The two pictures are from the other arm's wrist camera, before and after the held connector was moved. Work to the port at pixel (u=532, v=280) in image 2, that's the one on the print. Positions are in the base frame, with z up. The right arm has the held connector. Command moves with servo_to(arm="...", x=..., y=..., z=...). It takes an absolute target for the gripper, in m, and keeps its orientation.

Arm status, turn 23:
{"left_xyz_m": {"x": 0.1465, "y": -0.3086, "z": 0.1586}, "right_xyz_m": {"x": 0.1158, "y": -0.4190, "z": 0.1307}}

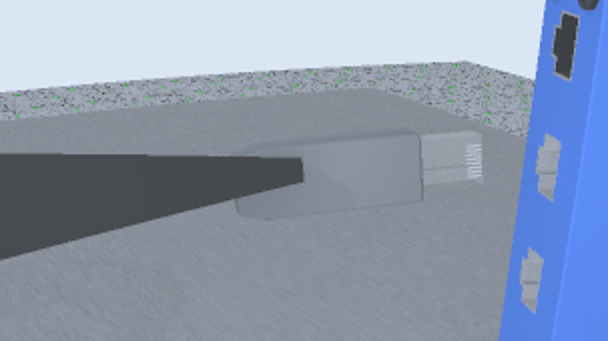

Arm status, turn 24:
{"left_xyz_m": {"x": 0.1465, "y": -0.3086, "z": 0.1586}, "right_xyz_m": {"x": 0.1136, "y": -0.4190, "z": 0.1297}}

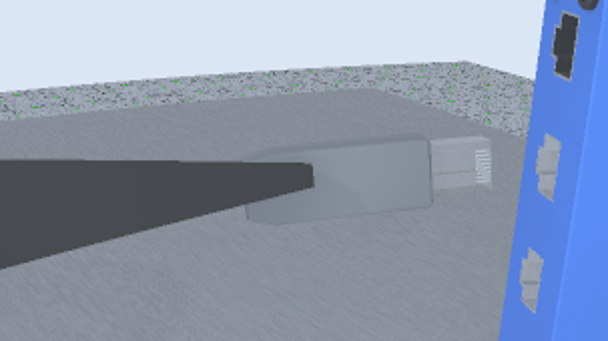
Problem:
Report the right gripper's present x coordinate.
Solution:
0.1136
